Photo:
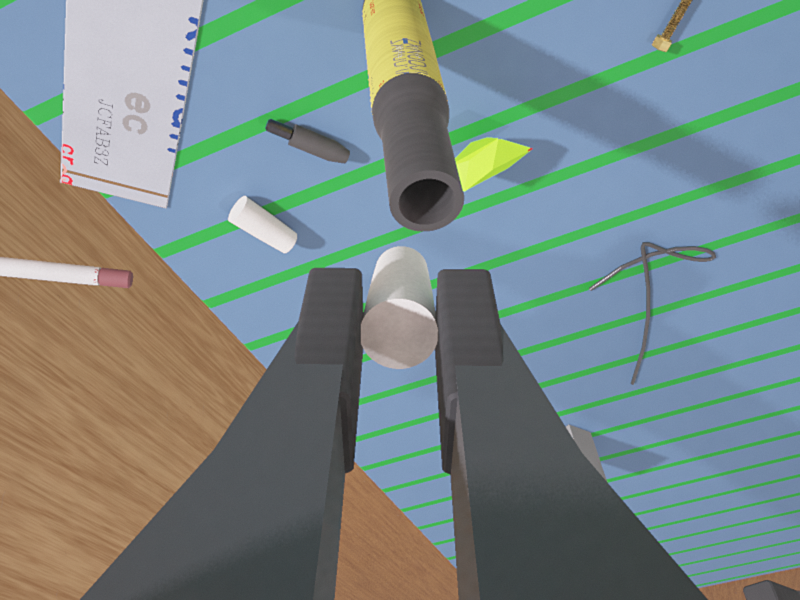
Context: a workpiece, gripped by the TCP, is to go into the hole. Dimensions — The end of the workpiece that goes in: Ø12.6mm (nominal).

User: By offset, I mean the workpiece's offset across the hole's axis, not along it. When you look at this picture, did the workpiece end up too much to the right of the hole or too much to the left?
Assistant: left
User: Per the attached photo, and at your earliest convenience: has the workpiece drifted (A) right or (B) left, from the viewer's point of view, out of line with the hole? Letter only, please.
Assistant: B
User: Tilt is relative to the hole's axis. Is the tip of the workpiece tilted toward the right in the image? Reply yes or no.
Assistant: yes
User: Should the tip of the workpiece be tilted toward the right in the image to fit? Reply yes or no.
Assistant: no
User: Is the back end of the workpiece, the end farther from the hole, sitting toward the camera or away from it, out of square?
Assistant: Toward the camera
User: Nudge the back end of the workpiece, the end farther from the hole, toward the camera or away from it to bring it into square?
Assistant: Away from it
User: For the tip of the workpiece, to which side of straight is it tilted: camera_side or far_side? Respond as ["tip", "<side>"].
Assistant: ["tip", "far_side"]
